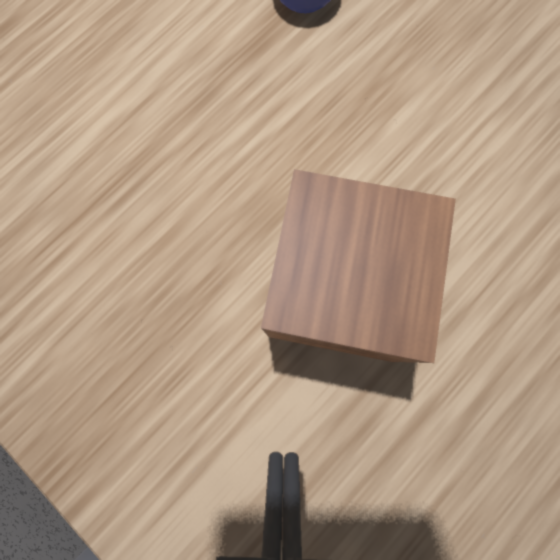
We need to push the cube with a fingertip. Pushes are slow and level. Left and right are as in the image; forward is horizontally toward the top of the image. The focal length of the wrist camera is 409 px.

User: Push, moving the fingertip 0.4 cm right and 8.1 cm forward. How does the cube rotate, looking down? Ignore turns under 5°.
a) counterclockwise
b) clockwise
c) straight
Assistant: b

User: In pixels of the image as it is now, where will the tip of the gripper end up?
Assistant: [292, 248]

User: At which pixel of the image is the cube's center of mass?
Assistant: [348, 277]

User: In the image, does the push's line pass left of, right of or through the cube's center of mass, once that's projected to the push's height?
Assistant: Left of it

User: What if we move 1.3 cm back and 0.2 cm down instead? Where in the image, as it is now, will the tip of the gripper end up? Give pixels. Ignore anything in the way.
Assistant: [283, 511]
